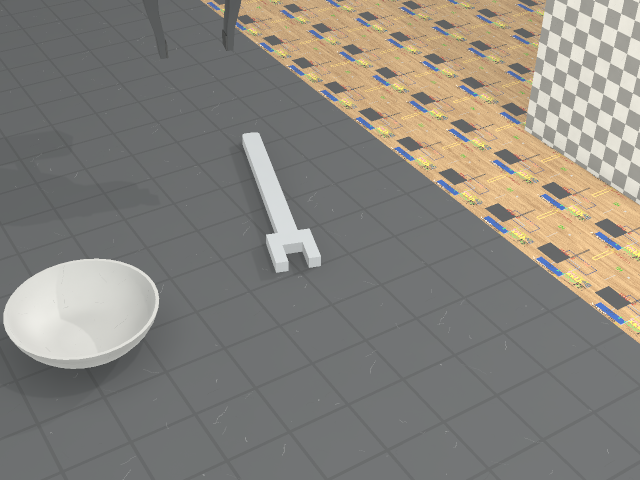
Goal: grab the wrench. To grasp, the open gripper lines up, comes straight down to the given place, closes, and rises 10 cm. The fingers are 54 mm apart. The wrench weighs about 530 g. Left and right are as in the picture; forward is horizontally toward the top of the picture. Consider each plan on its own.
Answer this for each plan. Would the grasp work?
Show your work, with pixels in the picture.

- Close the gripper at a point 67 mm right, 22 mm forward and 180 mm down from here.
Open fingertips: (247, 201) and (296, 193)
Their height above the table: 5 mm
Way in: clear.
The fingers overlap it by 7 mm from their tips.
Width at the pads: 20 mm
Once gripped, the pads press on it head-on.
Weight: about 530 g
Center of mass: (274, 200), 8 mm horizontally from the middle of where it's gripped
The pads can hold that.
Answer: Yes

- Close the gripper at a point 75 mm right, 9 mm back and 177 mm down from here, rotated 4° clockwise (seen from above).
Open fingertips: (252, 215) and (303, 209)
Their height above the table: 8 mm
Way in: clear.
The fingers overlap it by 4 mm from their tips.
Width at the pads: 20 mm
Once gripped, the pads press on it head-on.
Weight: about 530 g
Center of mass: (274, 200), 24 mm horizontally from the middle of where it's gripped
The pads can hold that.
Answer: Yes

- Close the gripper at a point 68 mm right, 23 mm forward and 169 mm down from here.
Open fingertips: (248, 193) and (297, 185)
Their height above the table: 16 mm
Way in: clear.
Between the pads: nothing. They close 4 mm short of it.
Answer: No

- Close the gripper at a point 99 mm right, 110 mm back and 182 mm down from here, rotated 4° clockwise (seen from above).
Open fingertips: (272, 282) and (327, 274)
Their height above the table: 3 mm
Way in: clear.
Between the pads: nothing. They close 9 mm to the side of it.
Answer: No

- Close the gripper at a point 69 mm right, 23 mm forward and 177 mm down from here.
Open fingertips: (249, 198) and (298, 190)
Their height above the table: 8 mm
Way in: clear.
The fingers overlap it by 4 mm from their tips.
Width at the pads: 20 mm
Once gripped, the pads press on it head-on.
Weight: about 530 g
Center of mass: (274, 200), 9 mm horizontally from the middle of where it's gripped
The pads can hold that.
Answer: Yes

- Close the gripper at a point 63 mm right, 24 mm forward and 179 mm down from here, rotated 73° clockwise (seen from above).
Open fingertips: (255, 184) and (282, 208)
Their height above the table: 6 mm
Way in: a finger hits the wrench at (286, 202).
Answer: No

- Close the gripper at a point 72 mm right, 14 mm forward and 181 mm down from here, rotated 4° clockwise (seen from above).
Open fingertips: (251, 206) and (301, 199)
Their height above the table: 4 mm
Way in: clear.
The fingers overlap it by 8 mm from their tips.
Width at the pads: 20 mm
Once gripped, the pads press on it head-on.
Weight: about 530 g
Center of mass: (274, 200), 2 mm horizontally from the middle of where it's gripped
The pads can hold that.
Answer: Yes

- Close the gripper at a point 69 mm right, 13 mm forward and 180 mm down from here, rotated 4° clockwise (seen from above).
Open fingertips: (248, 206) and (298, 199)
Their height above the table: 4 mm
Way in: clear.
The fingers overlap it by 8 mm from their tips.
Width at the pads: 20 mm
Once gripped, the pads press on it head-on.
Weight: about 530 g
Center of mass: (274, 200), 2 mm horizontally from the middle of where it's gripped
The pads can hold that.
Answer: Yes
